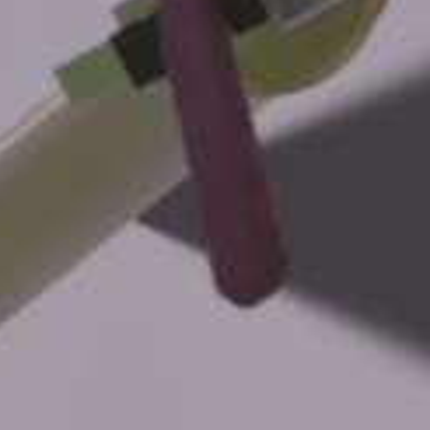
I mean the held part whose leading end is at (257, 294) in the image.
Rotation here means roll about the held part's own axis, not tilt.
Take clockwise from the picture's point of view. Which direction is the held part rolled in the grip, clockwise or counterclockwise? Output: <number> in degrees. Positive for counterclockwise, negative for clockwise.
+16
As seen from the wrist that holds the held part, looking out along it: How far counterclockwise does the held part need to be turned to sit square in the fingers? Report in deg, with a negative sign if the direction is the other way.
+16
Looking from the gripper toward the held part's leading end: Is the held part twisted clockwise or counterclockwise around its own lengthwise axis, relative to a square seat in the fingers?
clockwise
